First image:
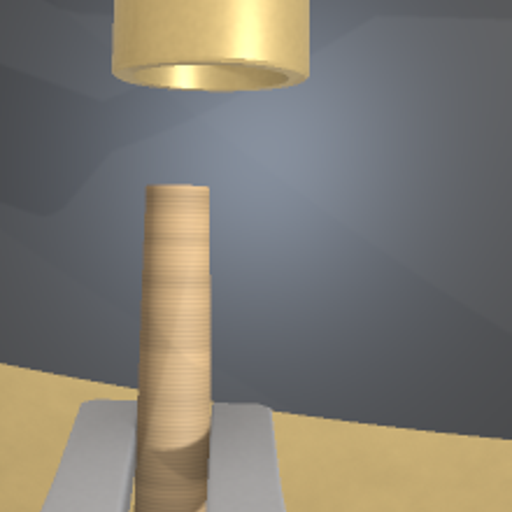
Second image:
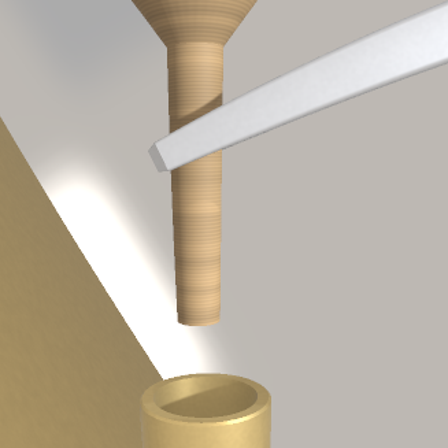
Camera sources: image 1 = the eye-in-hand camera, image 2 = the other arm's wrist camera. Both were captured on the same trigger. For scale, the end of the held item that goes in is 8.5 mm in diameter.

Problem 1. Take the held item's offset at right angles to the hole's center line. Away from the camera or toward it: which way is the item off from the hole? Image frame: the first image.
away
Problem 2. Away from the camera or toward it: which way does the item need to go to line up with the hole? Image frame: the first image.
toward
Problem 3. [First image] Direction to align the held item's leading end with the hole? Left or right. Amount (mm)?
Right, 3 mm
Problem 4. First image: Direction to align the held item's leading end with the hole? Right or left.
Right
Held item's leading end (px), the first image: (177, 186)
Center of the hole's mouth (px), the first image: (210, 78)
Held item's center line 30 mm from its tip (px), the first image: (173, 464)
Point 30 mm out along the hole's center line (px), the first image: (205, 360)
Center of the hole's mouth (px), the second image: (205, 395)
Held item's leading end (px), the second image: (198, 320)
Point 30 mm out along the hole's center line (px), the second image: (201, 206)
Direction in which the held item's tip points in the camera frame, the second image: [0.01, 0.96, 0.28]
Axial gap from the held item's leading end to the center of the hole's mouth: 12 mm
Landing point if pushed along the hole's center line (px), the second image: (200, 387)
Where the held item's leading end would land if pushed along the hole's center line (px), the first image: (180, 78)
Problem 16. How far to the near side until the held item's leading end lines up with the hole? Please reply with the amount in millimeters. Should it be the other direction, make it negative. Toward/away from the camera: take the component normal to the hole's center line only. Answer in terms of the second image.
+3
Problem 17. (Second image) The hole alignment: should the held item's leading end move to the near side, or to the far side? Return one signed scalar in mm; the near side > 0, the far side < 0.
+3
